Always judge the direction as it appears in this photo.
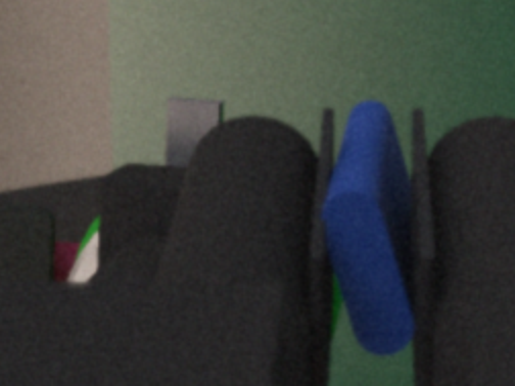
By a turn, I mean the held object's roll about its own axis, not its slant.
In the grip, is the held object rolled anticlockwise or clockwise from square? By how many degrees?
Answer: Anticlockwise, 16°
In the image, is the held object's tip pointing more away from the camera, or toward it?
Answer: Away
